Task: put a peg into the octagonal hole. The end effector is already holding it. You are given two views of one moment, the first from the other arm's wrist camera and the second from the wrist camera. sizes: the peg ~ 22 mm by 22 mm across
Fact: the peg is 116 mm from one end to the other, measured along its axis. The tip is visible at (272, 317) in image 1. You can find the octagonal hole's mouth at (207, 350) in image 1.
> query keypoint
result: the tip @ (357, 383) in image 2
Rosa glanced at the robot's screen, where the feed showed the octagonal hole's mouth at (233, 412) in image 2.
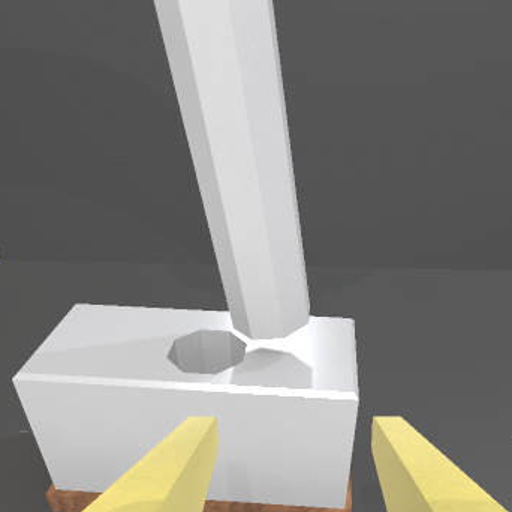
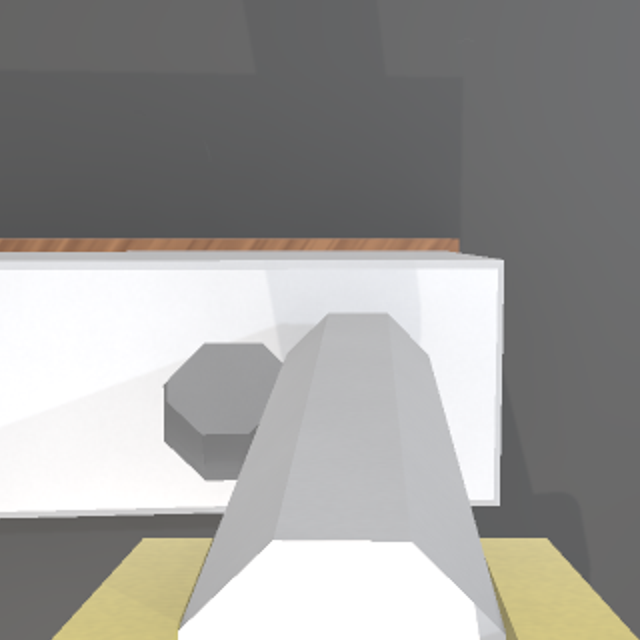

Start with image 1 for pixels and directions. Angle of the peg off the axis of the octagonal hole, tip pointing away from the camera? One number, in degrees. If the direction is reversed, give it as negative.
+1
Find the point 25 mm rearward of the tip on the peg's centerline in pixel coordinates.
(258, 238)
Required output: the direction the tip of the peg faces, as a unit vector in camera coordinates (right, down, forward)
[0.12, 0.78, 0.62]
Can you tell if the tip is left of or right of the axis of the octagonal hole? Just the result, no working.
right
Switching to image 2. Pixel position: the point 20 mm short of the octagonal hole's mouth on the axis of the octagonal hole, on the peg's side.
(239, 433)
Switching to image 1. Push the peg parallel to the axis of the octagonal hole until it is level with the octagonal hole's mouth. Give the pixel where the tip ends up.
(272, 343)
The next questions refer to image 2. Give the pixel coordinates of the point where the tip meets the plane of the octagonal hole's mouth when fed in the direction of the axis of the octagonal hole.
(349, 375)
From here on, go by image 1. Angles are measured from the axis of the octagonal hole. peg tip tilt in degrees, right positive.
9
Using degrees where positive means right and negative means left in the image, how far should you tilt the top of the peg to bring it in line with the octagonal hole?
9°
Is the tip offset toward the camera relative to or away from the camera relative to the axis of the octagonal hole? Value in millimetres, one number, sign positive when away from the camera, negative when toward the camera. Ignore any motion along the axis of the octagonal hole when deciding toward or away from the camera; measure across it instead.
+2.2
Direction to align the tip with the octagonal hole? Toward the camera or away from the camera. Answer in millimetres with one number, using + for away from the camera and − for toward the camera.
-2.2
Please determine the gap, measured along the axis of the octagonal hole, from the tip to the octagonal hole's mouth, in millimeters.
9.4
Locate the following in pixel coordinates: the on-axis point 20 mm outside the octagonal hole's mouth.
(201, 291)
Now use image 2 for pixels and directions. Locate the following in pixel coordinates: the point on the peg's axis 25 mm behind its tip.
(355, 416)
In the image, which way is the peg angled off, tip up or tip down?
Tip up
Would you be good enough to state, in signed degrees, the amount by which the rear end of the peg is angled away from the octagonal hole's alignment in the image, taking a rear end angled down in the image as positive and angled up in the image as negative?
+3°
